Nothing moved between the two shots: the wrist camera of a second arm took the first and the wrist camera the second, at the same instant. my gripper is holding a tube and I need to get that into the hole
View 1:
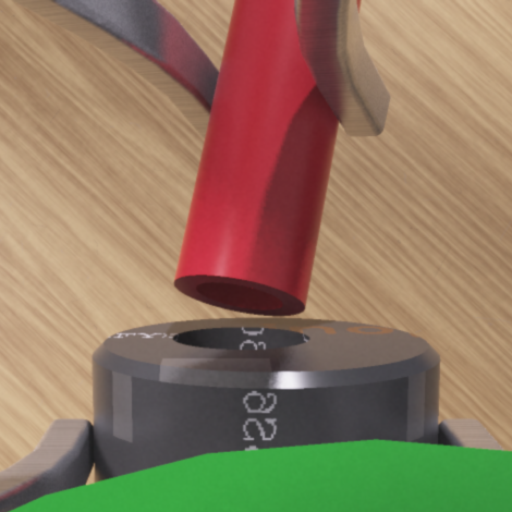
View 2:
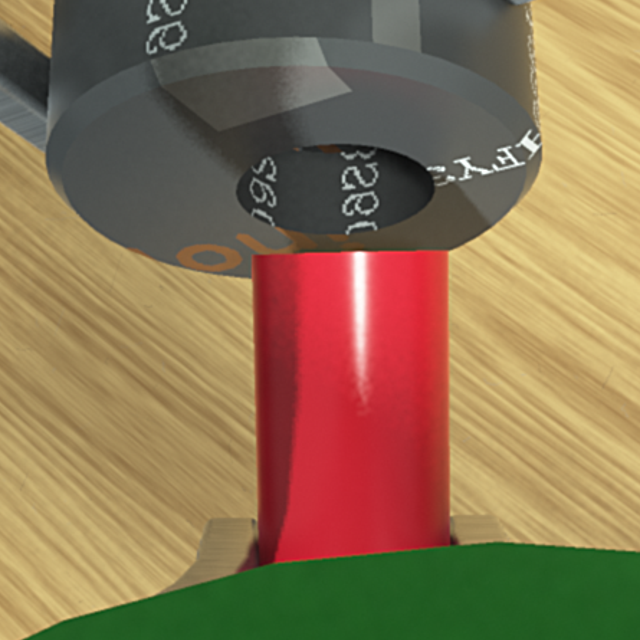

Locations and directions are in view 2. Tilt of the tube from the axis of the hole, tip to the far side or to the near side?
near side

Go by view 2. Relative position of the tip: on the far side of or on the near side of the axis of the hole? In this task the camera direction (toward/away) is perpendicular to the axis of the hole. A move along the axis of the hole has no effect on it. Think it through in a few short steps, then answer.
View 2: tip at (349, 252), hole at (335, 192)
View 1: tip at (239, 296), hole at (241, 337)
Let g be the gap along the axis, d the offset away from view 2's camera, and s the offset to the right in view 2
s ≈ 1.6 mm
In view 2 it looks 7.4 mm out along the axis: 0.89 g + 0.45 d = 7.4
In view 1 it looks -0.3 mm across the axis (right is positive): 0.44 d - 0.9 s = -0.3
Solving: g = 7.0 mm, d = 2.6 mm
Final answer: far side
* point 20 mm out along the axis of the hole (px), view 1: (241, 226)
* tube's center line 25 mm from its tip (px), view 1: (264, 170)
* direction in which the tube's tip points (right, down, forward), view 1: [-0.19, 0.95, -0.23]
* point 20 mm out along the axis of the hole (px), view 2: (338, 343)
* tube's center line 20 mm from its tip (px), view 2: (352, 412)
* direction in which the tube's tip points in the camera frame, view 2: [-0.02, -0.99, -0.11]
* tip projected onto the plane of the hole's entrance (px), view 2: (348, 200)
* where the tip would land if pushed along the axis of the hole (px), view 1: (239, 335)

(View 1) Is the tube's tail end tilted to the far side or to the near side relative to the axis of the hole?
far side
